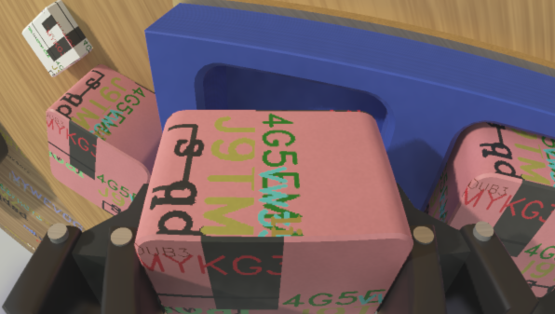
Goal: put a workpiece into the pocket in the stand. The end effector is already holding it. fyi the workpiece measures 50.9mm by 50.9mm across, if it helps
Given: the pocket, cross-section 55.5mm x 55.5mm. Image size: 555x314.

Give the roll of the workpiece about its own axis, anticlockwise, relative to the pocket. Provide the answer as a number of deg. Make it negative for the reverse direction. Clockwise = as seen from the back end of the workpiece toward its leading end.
0
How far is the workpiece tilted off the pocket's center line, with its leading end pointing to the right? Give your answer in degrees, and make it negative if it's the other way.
-18
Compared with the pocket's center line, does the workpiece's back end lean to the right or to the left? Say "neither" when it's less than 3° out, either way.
Right
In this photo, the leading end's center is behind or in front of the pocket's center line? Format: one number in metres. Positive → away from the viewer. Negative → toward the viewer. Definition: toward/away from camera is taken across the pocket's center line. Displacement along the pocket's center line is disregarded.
-0.0060
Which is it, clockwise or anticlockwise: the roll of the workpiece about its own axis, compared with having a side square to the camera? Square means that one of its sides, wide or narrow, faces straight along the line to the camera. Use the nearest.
Clockwise
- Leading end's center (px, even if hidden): (270, 182)
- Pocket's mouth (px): (286, 156)
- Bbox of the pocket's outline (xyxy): [197, 64, 393, 230]
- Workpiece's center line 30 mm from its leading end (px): (272, 281)
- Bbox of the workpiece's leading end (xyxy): [165, 110, 376, 233]
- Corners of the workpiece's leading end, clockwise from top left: (165, 110), (376, 111), (345, 232), (191, 233)
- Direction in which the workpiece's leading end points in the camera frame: [0.00, -0.66, 0.75]
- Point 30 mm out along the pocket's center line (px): (254, 232)
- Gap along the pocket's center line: 0.0172 m
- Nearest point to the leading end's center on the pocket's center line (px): (269, 196)
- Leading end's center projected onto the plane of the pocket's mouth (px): (287, 142)
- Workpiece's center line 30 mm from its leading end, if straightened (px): (229, 275)
